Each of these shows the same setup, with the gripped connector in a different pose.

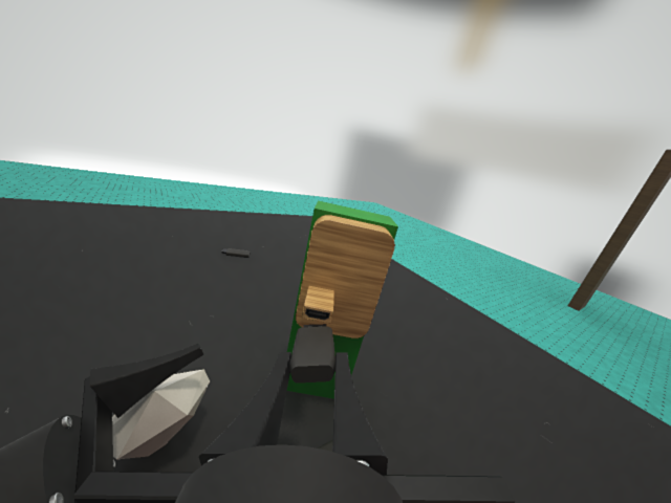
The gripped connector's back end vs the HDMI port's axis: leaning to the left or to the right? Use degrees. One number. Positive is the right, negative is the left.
1.9
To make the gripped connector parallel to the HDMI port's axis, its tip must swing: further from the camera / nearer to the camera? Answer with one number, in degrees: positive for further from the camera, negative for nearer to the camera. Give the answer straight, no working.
-15.8
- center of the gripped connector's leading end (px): (315, 327)
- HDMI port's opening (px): (317, 314)
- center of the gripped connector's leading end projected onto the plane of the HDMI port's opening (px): (316, 318)

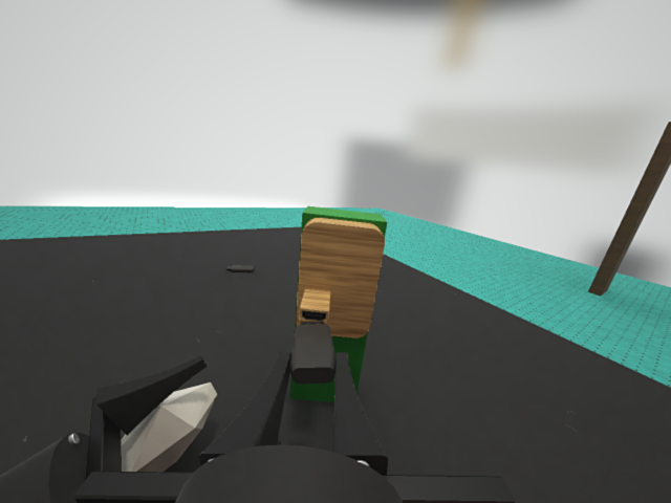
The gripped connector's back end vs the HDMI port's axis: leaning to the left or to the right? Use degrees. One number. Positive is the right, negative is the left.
4.6
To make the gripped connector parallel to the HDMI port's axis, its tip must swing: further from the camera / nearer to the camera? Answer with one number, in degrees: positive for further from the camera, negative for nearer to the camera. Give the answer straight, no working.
-11.0
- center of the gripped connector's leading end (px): (312, 324)
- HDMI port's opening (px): (313, 315)
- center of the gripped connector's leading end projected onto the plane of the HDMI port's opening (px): (314, 315)
